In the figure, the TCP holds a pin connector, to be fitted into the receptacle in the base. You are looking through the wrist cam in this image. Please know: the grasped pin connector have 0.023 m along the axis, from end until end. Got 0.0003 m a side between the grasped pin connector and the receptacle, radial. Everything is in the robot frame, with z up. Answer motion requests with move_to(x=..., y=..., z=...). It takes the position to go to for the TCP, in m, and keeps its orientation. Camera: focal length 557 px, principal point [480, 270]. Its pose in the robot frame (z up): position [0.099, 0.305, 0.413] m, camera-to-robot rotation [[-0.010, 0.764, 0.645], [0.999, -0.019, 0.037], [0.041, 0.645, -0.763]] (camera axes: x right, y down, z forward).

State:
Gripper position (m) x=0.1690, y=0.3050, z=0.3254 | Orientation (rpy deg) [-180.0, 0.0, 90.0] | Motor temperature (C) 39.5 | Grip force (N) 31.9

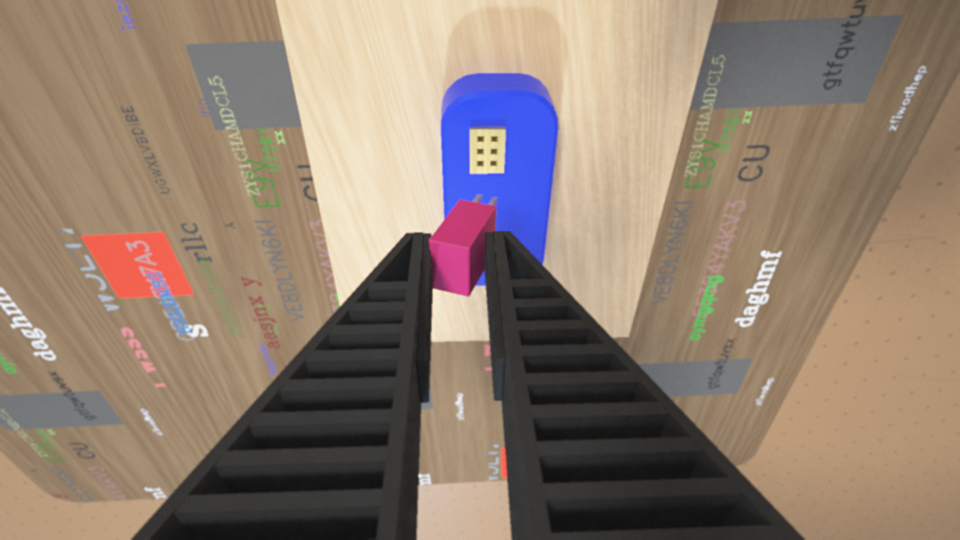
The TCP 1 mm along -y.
move_to(x=0.1690, y=0.3040, z=0.3254)

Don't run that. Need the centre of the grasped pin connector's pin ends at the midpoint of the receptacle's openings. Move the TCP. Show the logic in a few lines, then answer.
Now at x=0.1690, y=0.3050, z=0.3254
Move by x=-0.0001, y=0.0014, z=-0.0272
x: 0.1690 - 0.0001 = 0.1689
y: 0.3050 + 0.0014 = 0.3064
z: 0.3254 - 0.0272 = 0.2982
Answer: move_to(x=0.1689, y=0.3064, z=0.2982)

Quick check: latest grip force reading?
31.9 N
